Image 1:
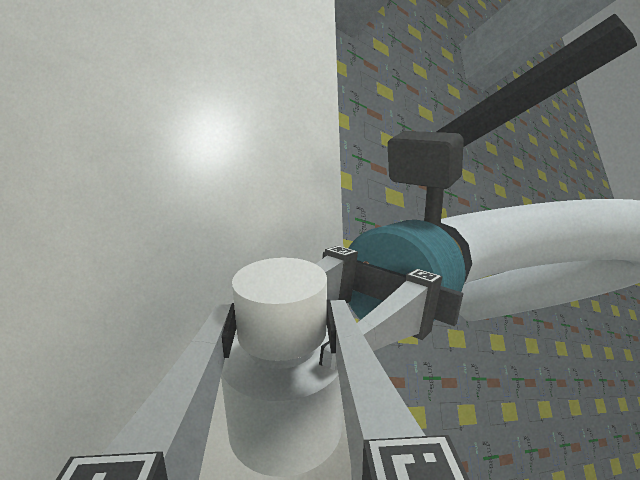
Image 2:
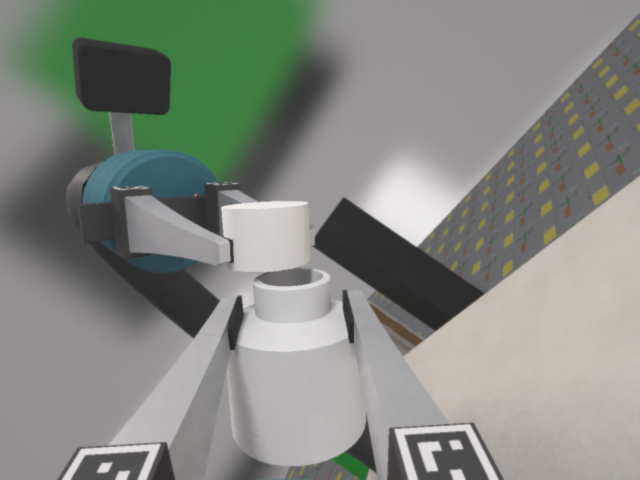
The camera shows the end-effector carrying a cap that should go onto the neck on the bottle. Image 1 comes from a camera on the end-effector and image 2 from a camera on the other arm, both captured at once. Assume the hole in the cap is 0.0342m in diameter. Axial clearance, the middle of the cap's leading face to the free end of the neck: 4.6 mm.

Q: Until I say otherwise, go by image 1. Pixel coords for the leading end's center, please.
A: (282, 331)

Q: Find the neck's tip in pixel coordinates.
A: (281, 320)

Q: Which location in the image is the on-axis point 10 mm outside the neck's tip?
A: (280, 301)

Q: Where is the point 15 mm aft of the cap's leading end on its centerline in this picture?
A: (280, 300)

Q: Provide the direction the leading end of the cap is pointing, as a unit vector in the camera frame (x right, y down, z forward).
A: [0.00, 0.92, 0.40]

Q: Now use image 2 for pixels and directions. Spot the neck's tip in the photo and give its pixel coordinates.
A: (291, 277)

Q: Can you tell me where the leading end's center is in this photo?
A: (269, 262)

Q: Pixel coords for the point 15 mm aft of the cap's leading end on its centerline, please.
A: (266, 228)

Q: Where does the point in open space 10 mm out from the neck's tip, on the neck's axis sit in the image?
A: (290, 253)

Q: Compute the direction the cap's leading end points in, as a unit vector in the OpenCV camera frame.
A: [0.04, 0.98, 0.17]

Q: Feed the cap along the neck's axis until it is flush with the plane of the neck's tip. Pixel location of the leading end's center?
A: (269, 272)

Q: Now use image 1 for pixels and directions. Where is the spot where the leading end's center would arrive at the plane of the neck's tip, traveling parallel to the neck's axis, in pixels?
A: (282, 340)

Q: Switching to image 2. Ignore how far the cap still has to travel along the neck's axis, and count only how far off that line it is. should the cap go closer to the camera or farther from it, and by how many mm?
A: closer to the camera, 11.4 mm

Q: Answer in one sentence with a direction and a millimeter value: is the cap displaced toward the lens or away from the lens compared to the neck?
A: It is displaced 11.4 mm away from the lens.

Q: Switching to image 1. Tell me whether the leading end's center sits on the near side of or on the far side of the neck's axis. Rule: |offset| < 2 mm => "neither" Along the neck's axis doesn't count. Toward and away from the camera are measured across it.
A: near side

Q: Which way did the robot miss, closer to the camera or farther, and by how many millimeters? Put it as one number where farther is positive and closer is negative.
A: -14.7 mm
